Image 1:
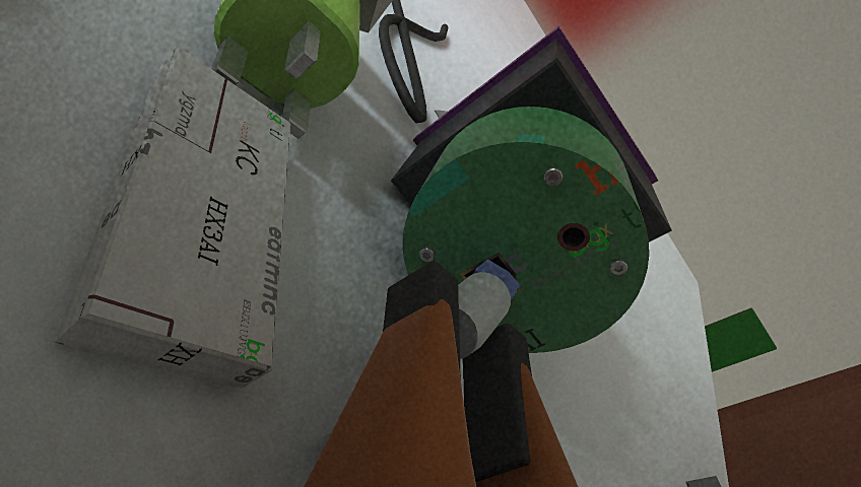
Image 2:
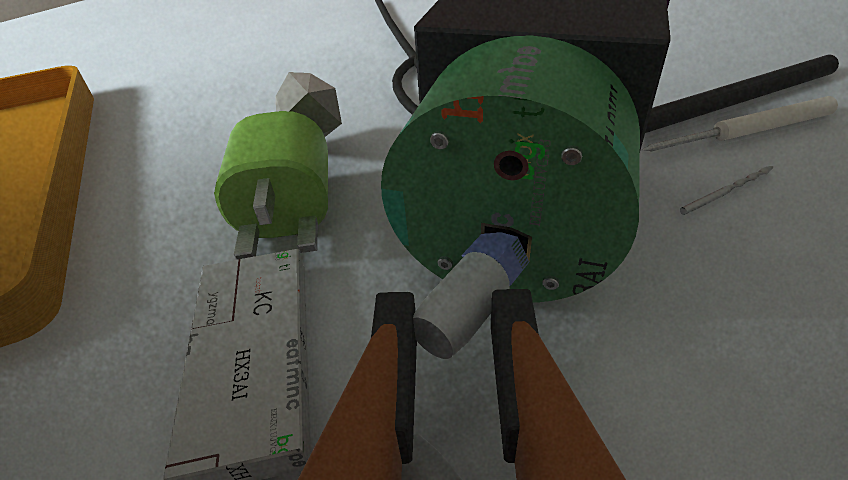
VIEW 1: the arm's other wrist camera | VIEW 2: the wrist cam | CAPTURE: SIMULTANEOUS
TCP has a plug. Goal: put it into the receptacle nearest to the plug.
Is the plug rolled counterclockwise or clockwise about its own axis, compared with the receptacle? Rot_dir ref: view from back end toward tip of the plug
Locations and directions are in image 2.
Counterclockwise

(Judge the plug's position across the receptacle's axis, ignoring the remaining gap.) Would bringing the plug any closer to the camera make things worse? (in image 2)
Yes

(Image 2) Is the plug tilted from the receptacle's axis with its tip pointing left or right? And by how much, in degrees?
Right, 18.2°

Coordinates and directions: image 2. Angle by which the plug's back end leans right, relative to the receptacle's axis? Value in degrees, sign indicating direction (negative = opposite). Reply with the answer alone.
-18.2

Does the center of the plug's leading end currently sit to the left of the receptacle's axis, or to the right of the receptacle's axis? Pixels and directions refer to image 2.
Right

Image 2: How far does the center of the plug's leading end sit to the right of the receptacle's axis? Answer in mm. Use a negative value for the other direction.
0.7

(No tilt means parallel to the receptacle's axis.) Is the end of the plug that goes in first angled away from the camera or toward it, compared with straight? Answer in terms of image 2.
toward

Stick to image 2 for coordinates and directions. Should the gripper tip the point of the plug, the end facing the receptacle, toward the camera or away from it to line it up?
Away from it
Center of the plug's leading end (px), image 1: (496, 286)
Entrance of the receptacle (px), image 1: (493, 280)
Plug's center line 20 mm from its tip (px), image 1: (474, 308)
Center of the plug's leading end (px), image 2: (506, 249)
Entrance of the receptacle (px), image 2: (505, 245)
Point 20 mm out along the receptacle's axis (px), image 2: (490, 296)
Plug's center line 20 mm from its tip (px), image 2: (468, 294)
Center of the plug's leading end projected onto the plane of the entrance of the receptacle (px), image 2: (508, 243)
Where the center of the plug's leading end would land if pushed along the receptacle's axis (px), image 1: (497, 281)

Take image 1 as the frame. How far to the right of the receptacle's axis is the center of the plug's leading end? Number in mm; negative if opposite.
1.3

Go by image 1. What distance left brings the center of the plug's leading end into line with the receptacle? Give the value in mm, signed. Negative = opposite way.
1.3
